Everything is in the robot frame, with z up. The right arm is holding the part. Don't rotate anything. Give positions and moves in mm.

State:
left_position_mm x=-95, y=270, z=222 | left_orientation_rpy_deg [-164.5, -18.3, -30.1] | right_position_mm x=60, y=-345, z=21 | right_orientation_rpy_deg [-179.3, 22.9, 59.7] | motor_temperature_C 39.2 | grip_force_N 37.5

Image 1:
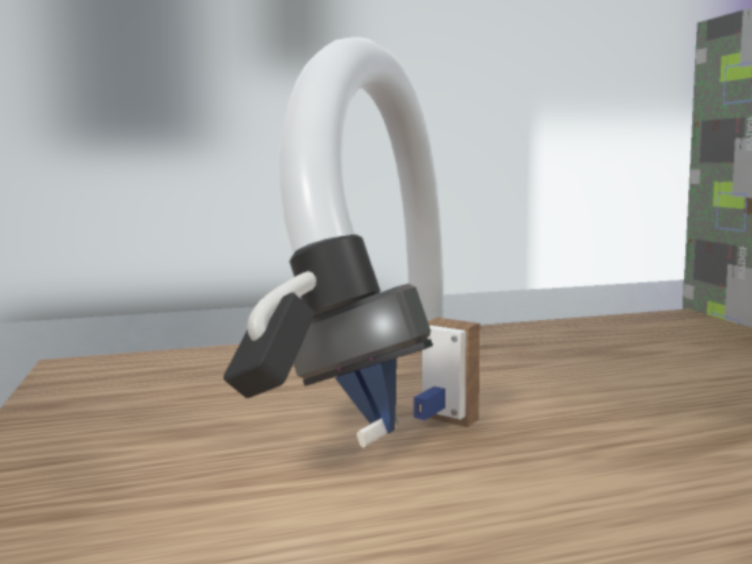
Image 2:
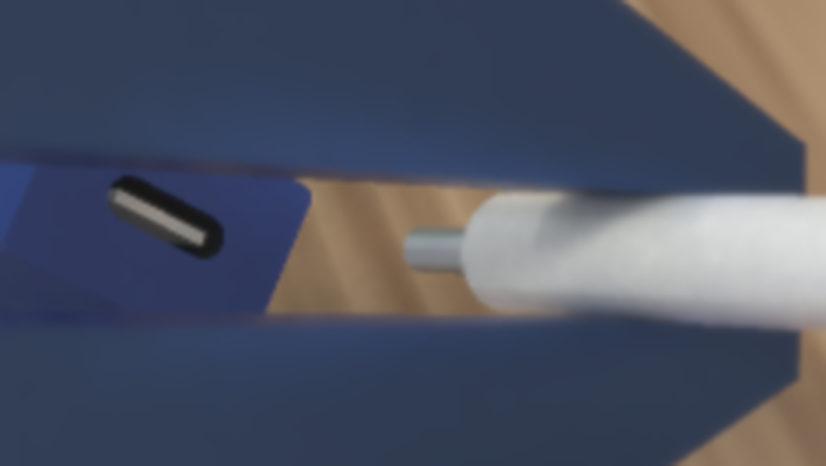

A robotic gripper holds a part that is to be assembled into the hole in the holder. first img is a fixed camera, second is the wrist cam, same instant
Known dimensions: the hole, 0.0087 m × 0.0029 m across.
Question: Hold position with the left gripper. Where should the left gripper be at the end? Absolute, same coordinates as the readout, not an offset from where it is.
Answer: x=-95, y=270, z=222
